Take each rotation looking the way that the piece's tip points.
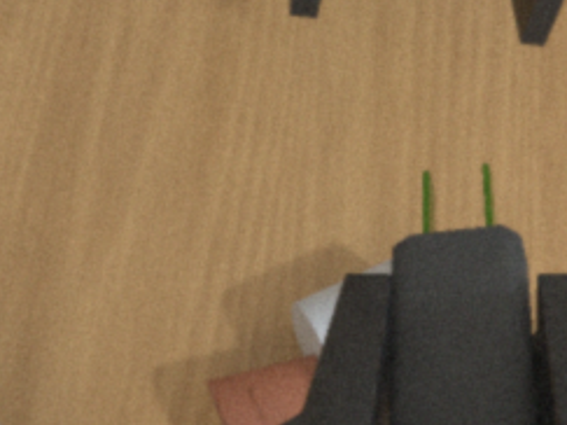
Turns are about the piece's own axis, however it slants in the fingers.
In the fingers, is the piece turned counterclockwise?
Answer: Yes
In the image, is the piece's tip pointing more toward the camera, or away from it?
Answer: Away
